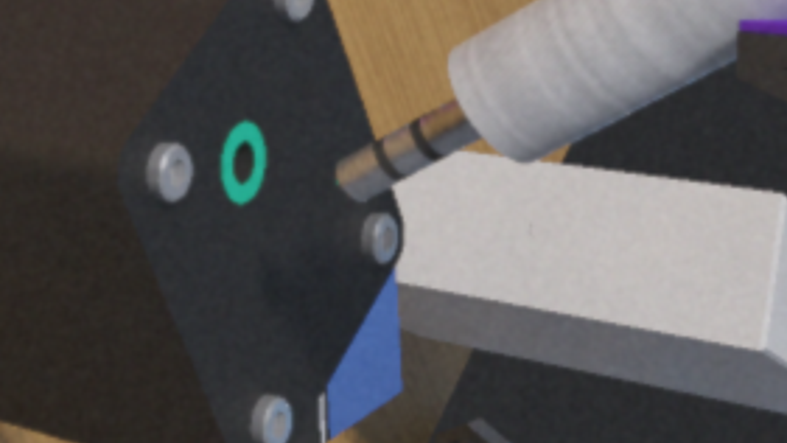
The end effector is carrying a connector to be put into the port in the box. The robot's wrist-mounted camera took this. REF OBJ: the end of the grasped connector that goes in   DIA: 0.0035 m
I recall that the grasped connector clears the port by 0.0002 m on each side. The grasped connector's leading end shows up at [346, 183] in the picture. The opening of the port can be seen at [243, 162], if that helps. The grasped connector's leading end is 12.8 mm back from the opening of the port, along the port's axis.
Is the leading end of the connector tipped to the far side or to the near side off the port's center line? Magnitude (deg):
9° to the far side
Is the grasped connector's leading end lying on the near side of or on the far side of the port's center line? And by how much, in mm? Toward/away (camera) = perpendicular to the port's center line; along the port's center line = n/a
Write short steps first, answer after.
Leading end at [346, 183], port at [243, 162]
Gap along the axis ≈ 12.8 mm
Pushed straight in, it lands at [203, 161]
Its miss has a component of 39.9 px to the near side
Scale that way ≈ 6.25 px/mm
Offset = 39.9 / 6.25 = 6.4 mm
So: 6.4 mm to the near side
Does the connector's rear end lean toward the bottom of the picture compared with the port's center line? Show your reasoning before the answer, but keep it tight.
Leading end at [346, 183]
20 mm back along its center line: [564, 65]
If it were straight, that would be at [611, 224]
The difference has a component of 150.1 px toward the top of the picture
At about 14.11 px/mm, that's 150.1 / 14.11 = 10.6 mm
Its rear end leans asin(10.6 / 20) = 32° that way, so its leading end points toward the bottom of the picture
So: no
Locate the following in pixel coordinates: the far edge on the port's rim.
[254, 164]
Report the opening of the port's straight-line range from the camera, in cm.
16.8 cm
